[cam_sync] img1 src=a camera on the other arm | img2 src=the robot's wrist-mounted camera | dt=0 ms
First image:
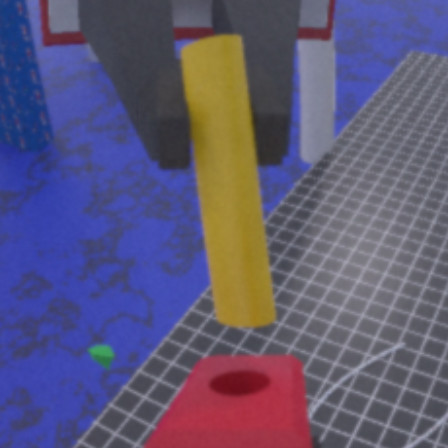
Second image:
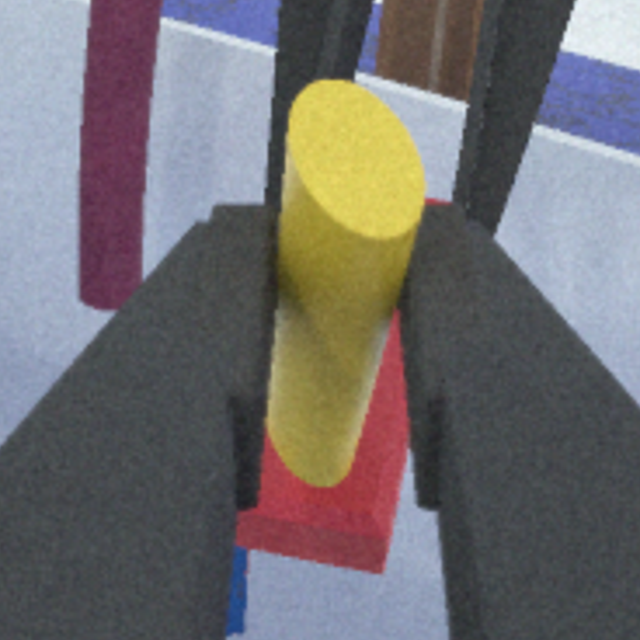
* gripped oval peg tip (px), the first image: [245, 317]
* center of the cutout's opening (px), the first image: [239, 382]
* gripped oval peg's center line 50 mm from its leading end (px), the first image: [212, 62]
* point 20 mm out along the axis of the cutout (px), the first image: [236, 270]
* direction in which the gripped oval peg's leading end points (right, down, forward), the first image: [0.12, 0.98, 0.14]
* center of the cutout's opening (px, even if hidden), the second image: [337, 351]
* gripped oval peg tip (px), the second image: [309, 425]
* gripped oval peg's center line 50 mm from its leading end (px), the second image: [351, 180]
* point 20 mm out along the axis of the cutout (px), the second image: [332, 287]
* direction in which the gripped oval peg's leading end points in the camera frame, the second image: [-0.09, 0.61, 0.79]
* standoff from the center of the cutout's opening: 9.5 mm
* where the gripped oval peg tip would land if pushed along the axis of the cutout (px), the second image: [313, 448]
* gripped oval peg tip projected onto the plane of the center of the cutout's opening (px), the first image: [246, 363]
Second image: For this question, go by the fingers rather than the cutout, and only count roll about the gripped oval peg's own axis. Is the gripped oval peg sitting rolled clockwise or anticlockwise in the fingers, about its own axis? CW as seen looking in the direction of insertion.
anticlockwise
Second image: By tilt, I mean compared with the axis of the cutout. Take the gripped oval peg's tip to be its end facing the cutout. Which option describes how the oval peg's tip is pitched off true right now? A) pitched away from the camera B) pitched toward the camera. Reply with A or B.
B
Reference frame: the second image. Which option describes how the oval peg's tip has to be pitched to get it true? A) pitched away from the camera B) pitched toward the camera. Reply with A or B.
A
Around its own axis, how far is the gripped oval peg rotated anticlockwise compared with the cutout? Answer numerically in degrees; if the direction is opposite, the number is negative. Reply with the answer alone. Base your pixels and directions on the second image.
31
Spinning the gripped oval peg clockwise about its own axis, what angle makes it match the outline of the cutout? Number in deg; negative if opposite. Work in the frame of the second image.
31
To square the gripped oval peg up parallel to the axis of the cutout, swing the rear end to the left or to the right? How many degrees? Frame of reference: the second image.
left, 8°
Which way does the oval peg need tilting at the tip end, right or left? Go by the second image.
Right
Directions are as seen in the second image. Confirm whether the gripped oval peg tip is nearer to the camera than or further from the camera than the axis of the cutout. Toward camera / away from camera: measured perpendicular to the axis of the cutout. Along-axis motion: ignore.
nearer
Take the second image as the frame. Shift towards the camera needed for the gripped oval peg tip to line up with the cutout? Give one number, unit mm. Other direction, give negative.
-13.5
